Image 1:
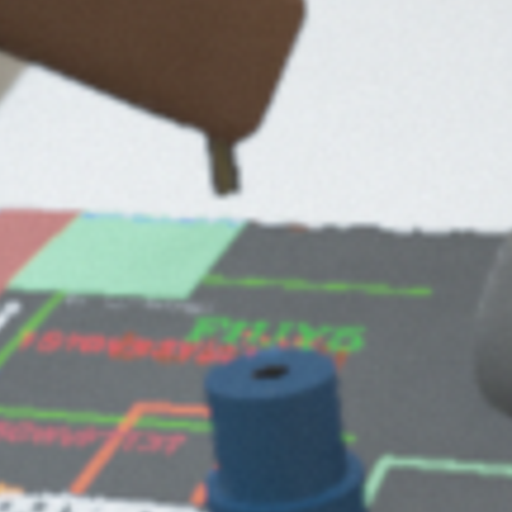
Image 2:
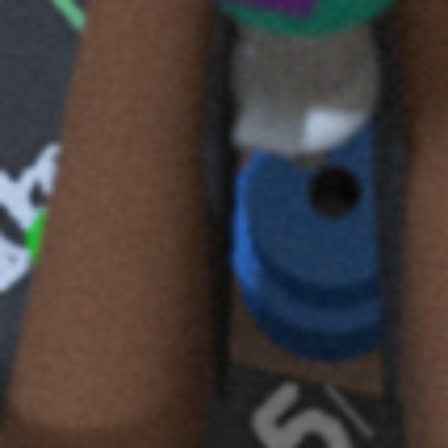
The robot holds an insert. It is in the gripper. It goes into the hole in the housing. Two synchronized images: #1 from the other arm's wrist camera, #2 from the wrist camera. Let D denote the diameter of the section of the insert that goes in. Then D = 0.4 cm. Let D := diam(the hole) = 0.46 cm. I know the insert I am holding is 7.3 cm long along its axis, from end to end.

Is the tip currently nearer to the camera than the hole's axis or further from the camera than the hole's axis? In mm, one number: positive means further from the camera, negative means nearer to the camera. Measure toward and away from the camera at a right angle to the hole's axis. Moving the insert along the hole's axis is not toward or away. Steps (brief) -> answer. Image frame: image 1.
Image 1: tip at [227, 193], hole at [270, 372]
Image 2: tip at [306, 144], hole at [334, 191]
Let g be the gap along the axis, d the offset away from image 1's camera, and s the offset to the right in image 1
s ≈ -2.3 mm
In image 1 it looks 22.3 mm out along the axis: 0.93 g + 0.36 d = 22.3
In image 2 it looks -2.4 mm across the axis (right is positive): -0.94 d + 0.35 s = -2.4
Solving: g = 23.3 mm, d = 1.7 mm
=> 1.7
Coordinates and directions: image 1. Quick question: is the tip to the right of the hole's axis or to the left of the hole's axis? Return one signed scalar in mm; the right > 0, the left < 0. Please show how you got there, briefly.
Tip at [227, 193], hole at [270, 372]
Gap along the axis ≈ 23.2 mm
Pushed straight in, it lands at [251, 370]
Its miss has a component of 18.7 px to the left
Scale that way ≈ 7.99 px/mm
Offset = 18.7 / 7.99 = 2.3 mm
=> -2.3
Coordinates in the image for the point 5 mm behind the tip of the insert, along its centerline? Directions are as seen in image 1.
[221, 154]
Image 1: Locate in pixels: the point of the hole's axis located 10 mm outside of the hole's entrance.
[260, 297]
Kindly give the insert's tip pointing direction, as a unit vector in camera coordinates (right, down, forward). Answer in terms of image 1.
[0.10, 0.94, 0.33]
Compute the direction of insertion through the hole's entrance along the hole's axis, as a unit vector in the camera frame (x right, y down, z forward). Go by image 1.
[0.09, 0.94, 0.33]
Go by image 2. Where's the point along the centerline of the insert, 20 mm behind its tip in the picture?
[305, 72]
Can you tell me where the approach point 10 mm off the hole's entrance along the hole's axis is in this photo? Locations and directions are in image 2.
[336, 165]
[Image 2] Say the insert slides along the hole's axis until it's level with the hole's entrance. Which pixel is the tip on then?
[306, 206]
